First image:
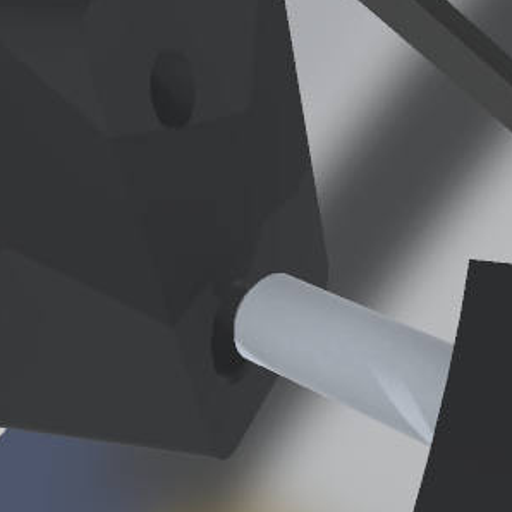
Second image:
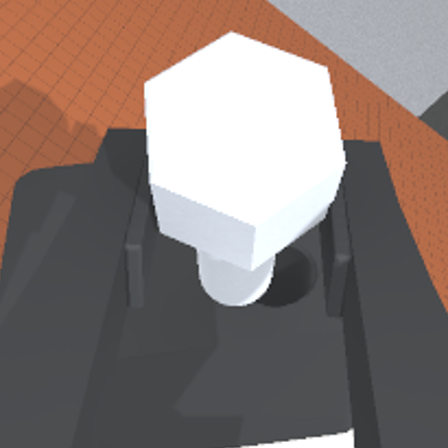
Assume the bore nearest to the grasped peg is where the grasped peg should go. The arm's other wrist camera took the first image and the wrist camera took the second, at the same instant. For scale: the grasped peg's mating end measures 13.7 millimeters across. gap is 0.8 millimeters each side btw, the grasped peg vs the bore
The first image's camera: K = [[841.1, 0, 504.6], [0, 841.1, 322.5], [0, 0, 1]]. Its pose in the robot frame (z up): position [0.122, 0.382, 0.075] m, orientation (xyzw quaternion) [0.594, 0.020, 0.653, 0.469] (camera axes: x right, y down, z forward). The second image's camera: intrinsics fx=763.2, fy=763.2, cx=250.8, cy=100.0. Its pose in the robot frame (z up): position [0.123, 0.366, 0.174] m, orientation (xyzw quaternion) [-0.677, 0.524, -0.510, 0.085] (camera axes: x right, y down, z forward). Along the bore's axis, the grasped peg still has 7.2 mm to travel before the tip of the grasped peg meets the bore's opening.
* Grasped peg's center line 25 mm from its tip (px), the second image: (237, 226)
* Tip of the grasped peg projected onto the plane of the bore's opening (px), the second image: (237, 294)
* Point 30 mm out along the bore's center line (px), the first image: (420, 354)
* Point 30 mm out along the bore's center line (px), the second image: (272, 167)
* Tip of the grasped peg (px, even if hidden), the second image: (235, 272)

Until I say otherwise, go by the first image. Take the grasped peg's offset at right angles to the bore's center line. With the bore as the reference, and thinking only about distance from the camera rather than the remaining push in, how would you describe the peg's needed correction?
Further from the camera

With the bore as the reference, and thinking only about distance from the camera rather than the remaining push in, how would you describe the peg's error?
Closer to the camera than the target
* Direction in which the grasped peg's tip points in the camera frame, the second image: [-0.03, 0.49, 0.87]

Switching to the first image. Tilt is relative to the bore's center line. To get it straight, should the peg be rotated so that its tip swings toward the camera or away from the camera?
Toward the camera
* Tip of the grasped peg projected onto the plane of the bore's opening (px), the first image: (214, 307)
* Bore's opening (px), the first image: (238, 331)

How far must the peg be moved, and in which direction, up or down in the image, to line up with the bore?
3.2 mm down

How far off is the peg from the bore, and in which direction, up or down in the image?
3.2 mm up
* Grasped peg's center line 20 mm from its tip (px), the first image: (368, 361)
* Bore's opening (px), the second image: (275, 271)

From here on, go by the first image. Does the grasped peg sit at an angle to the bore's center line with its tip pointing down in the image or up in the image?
Up

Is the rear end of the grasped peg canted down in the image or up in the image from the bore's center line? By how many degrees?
14 degrees down
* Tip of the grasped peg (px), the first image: (260, 313)
